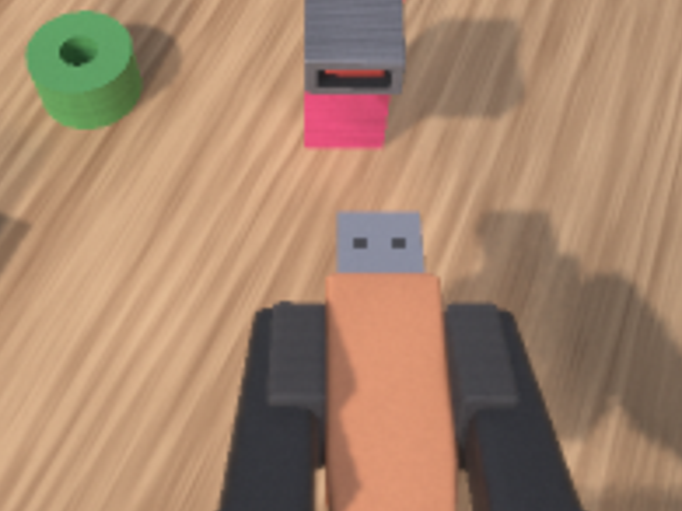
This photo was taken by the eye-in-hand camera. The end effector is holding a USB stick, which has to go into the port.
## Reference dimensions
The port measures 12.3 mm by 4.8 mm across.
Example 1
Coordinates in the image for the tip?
(377, 219)
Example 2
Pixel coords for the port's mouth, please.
(353, 79)
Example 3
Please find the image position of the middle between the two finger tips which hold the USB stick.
(382, 338)
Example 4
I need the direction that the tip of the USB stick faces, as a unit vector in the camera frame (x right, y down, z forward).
[-0.01, -0.79, 0.62]
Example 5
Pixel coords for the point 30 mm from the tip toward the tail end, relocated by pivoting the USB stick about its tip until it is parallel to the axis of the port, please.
(383, 428)
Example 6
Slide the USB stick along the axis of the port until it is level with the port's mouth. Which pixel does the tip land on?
(373, 68)
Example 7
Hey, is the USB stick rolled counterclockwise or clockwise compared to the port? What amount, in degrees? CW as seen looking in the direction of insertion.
0°
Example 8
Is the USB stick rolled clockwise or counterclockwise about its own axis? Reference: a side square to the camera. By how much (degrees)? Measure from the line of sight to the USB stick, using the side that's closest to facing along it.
clockwise, 5°
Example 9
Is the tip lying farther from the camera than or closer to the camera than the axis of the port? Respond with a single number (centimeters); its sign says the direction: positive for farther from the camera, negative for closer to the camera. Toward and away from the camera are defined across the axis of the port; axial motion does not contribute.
-0.27
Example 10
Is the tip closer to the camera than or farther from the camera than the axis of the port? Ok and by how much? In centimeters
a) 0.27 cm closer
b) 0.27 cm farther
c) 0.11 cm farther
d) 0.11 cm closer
a
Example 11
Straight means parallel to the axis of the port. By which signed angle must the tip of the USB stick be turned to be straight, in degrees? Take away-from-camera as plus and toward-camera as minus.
-7°
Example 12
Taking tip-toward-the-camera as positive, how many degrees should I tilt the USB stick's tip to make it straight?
7 degrees
